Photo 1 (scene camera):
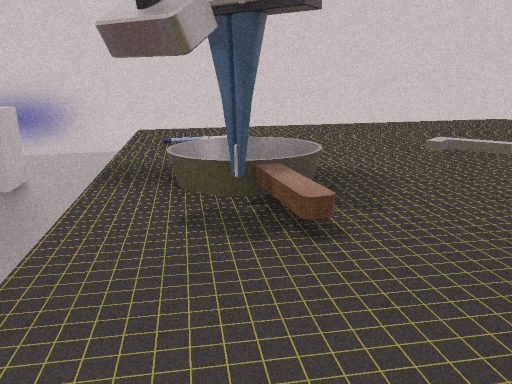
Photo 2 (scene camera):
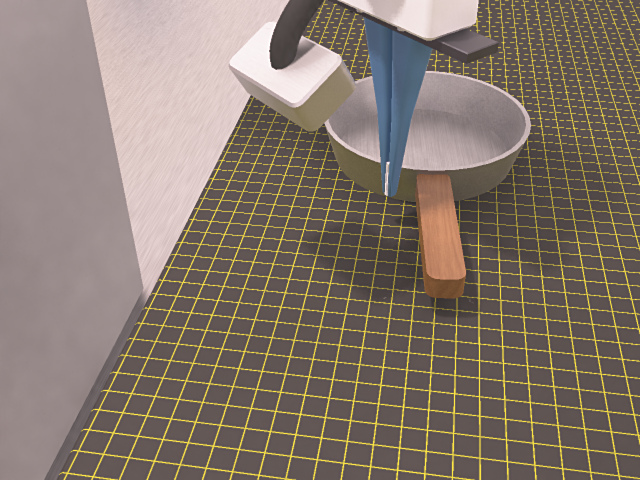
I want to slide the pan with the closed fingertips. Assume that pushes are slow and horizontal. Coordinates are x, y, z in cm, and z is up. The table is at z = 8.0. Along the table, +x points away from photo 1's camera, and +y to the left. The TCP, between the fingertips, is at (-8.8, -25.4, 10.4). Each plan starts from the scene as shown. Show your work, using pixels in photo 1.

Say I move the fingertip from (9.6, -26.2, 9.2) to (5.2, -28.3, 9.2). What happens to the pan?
Center of mass: (247, 170)
Path: (251, 152) to (270, 158)
Looking along the push, its line passes 4.5 cm left of the center of mass.
Pushing on the left turns it clockwise.
Answer: It slides, and turns clockwise by about 15° (seen from above).

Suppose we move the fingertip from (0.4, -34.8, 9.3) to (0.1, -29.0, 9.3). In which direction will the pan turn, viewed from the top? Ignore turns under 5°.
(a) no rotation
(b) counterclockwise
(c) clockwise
Center of mass: (247, 170)
Path: (337, 165) to (278, 167)
The line of the push goes through the center of mass.
That leaves almost no lever to turn it.
Answer: a

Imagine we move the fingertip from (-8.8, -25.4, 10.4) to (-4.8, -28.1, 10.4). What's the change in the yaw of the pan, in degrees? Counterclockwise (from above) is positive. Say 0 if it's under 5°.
Center of mass: (247, 170)
Path: (238, 176) to (271, 165)
Looking along the push, its line passes 4.5 cm right of the center of mass.
Pushing on the right turns it counterclockwise.
Answer: 14

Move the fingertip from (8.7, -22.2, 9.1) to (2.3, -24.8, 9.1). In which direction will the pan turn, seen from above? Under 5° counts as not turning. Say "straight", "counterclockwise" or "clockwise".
Center of mass: (247, 170)
Path: (217, 154) to (237, 164)
The line of the push goes through the center of mass.
That leaves almost no lever to turn it.
Answer: straight
